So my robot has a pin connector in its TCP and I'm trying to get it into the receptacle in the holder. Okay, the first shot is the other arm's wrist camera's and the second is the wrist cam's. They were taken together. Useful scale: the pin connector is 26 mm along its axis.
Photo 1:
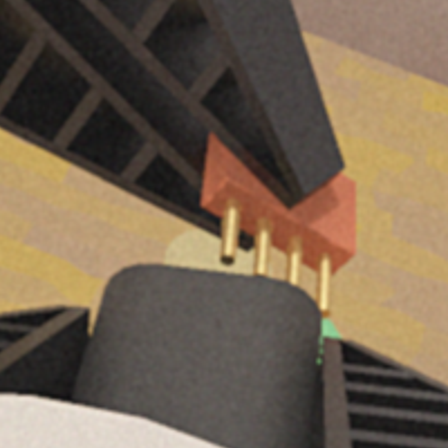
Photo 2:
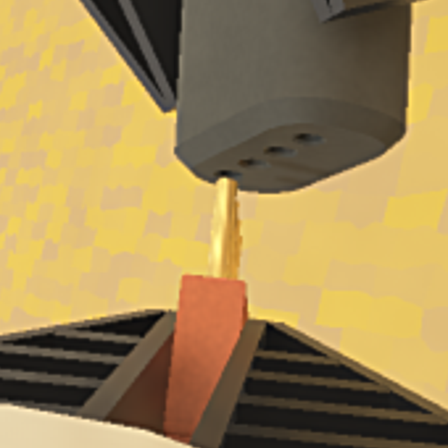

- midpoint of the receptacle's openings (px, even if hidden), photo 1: (218, 300)
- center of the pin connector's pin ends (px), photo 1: (276, 287)
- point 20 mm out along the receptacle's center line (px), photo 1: (236, 207)
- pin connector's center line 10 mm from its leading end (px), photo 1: (279, 235)
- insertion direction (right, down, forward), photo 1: [-0.05, 0.74, -0.67]
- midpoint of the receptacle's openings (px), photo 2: (267, 158)
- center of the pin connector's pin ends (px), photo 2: (230, 210)
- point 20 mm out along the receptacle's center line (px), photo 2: (256, 356)
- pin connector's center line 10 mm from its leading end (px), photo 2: (219, 303)
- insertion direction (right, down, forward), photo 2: [0.05, -1.00, 0.05]
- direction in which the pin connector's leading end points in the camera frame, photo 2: [0.09, -0.98, 0.15]
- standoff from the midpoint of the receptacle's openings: 3.9 mm
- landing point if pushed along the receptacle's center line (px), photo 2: (232, 174)
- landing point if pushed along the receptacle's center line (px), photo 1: (273, 307)

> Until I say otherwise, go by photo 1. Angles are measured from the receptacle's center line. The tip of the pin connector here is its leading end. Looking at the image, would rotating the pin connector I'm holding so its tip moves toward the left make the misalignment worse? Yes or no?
No

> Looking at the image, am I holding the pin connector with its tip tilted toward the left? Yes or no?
No

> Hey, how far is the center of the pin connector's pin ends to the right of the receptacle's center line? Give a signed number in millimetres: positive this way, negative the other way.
7.0

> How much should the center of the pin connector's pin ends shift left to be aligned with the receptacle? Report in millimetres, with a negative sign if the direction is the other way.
7.0

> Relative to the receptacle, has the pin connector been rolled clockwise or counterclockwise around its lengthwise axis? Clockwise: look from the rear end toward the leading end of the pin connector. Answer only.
counterclockwise

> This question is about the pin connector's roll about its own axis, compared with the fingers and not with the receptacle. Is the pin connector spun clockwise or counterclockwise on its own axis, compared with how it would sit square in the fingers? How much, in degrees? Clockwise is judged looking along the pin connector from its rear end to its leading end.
0°

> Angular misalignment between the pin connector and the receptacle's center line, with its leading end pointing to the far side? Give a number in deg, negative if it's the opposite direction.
5

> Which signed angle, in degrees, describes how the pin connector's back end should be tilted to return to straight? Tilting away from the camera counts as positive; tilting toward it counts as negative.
+5°

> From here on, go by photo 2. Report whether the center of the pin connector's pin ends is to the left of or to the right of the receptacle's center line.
left

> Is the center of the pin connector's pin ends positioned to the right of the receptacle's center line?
no
